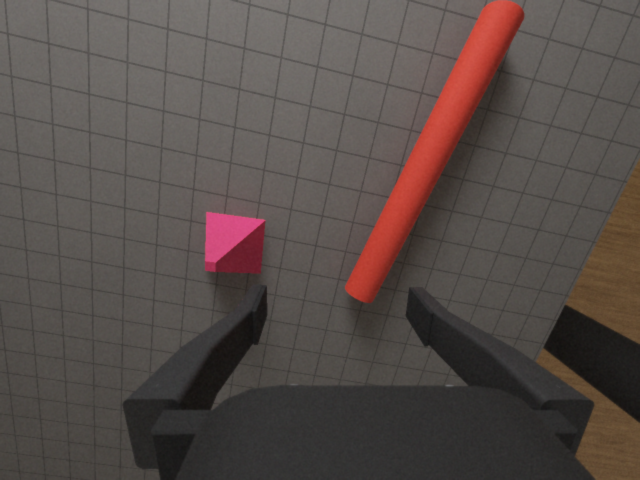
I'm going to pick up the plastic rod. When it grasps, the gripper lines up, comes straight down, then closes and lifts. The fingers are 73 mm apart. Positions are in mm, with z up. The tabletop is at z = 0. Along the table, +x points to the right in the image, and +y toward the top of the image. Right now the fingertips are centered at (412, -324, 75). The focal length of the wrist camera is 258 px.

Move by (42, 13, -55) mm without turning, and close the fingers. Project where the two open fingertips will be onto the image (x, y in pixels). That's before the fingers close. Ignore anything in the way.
(339, 245) and (439, 247)

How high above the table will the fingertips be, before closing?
20 mm

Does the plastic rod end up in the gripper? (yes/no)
no

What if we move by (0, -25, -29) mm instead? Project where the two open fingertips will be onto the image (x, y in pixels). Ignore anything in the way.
(277, 313) and (388, 314)

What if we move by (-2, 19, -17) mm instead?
(266, 254) and (395, 256)

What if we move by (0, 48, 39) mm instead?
(237, 224) and (461, 228)

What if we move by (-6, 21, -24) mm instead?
(262, 246) and (385, 249)
